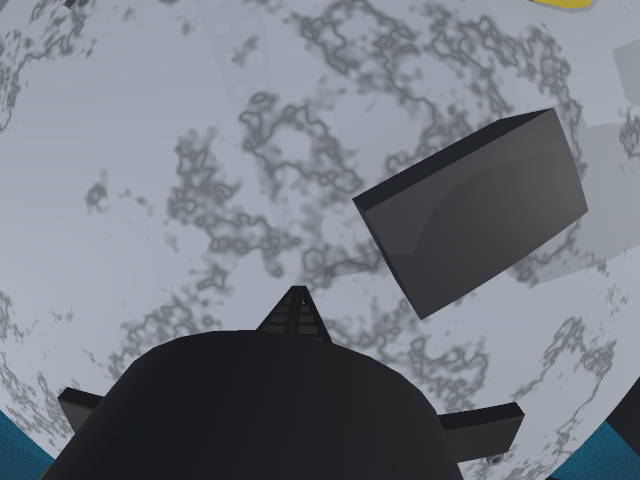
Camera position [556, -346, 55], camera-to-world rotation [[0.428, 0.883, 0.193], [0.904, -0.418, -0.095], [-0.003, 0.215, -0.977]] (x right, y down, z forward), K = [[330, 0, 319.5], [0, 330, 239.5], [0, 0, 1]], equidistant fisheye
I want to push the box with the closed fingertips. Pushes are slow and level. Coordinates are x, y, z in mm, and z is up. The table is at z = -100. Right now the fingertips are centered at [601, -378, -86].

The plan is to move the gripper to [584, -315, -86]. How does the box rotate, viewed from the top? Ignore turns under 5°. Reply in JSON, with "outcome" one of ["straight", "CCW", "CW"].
{"outcome": "CW"}
